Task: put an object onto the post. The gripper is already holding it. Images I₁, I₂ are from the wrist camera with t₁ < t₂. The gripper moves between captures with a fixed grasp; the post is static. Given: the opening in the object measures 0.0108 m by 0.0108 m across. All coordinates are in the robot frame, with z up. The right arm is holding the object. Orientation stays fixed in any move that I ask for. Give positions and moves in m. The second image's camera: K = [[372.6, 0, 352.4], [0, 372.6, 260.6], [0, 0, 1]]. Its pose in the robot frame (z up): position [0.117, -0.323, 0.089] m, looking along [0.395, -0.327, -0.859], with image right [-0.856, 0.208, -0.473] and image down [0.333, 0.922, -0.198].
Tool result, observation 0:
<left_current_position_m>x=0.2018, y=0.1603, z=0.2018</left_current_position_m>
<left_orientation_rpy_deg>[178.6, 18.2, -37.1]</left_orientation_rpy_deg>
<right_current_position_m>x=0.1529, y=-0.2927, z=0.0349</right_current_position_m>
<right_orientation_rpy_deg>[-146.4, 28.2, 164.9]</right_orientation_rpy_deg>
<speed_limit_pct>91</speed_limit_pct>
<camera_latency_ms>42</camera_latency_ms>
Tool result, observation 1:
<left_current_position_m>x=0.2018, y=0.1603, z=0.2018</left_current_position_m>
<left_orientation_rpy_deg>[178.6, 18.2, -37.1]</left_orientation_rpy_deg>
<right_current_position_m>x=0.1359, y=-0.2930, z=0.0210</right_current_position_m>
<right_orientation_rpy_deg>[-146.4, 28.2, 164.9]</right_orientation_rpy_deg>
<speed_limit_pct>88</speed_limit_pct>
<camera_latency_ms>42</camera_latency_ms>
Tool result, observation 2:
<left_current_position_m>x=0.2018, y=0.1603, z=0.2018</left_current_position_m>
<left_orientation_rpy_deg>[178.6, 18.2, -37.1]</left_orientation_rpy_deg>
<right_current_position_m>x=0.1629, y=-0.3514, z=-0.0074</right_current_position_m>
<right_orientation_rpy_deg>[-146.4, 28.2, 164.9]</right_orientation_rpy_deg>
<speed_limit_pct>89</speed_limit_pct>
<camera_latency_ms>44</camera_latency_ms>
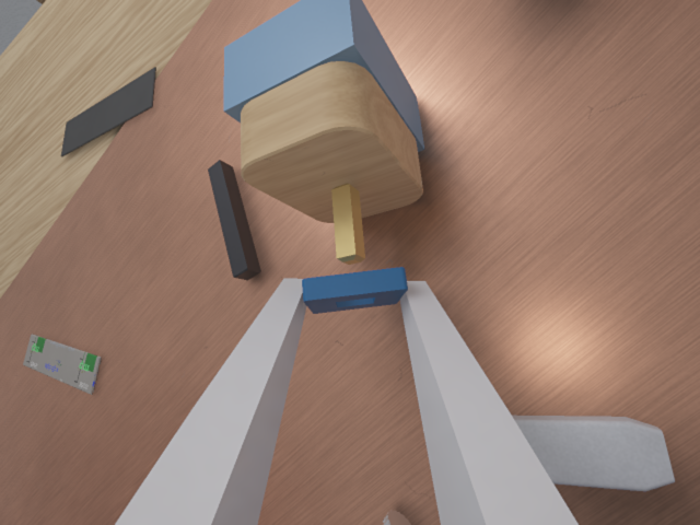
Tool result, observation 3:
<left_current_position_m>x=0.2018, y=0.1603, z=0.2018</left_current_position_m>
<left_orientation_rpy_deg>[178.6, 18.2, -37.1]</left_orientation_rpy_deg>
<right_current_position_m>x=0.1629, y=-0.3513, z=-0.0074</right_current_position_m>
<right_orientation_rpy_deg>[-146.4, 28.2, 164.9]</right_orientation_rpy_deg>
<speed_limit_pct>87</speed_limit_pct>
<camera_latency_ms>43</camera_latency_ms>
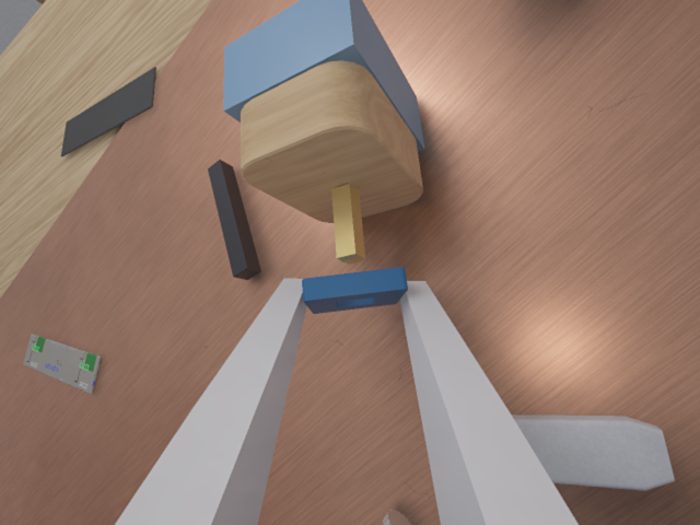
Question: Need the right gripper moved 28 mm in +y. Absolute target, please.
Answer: x=0.1629, y=-0.3233, z=-0.0074
